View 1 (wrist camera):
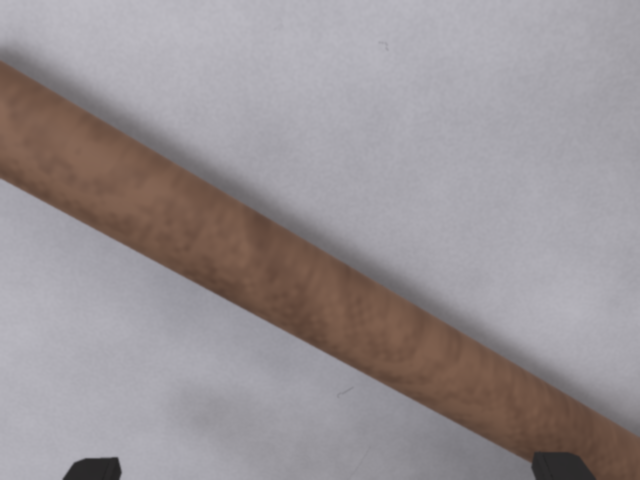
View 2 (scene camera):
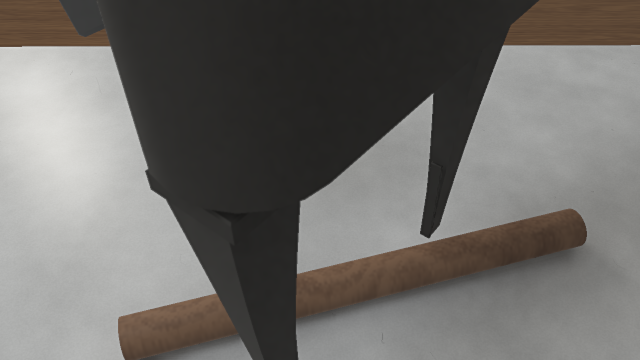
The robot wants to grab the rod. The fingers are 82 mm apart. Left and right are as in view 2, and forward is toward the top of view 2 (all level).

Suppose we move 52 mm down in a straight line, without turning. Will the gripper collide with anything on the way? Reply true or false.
true
